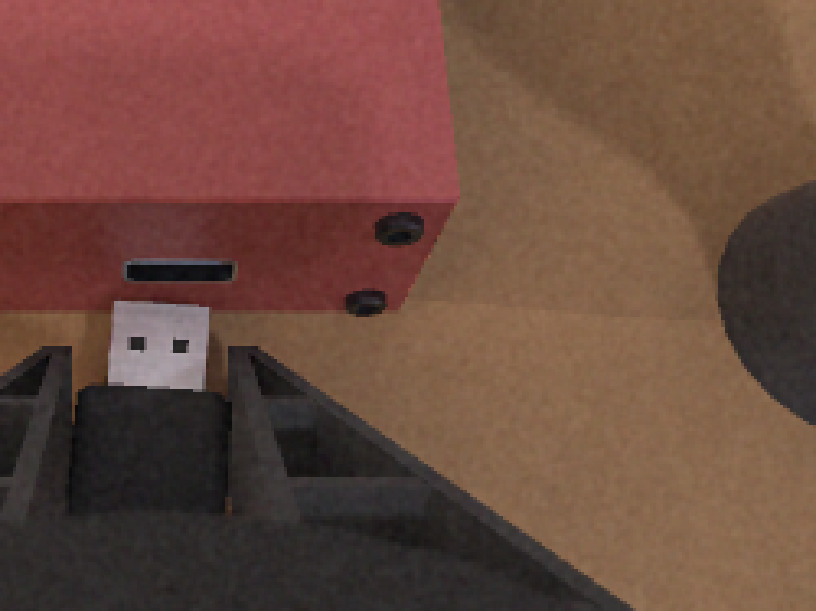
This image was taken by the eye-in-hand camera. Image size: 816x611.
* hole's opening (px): (180, 271)
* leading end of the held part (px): (161, 308)
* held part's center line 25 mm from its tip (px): (146, 504)
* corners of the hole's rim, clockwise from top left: (127, 262), (234, 262), (231, 280), (128, 280)
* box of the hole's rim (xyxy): [127, 262, 234, 280]
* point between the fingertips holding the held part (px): (150, 413)
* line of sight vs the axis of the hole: 66 deg
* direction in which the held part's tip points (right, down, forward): [0.08, -0.93, 0.37]
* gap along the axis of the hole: 2.8 mm
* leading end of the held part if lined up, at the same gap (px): (180, 292)
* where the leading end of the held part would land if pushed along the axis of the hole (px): (161, 288)

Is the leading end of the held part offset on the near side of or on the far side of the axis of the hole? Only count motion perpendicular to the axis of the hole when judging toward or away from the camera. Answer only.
far side

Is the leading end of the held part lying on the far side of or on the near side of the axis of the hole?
far side

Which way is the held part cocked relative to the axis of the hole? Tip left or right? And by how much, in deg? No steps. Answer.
right, 4 deg
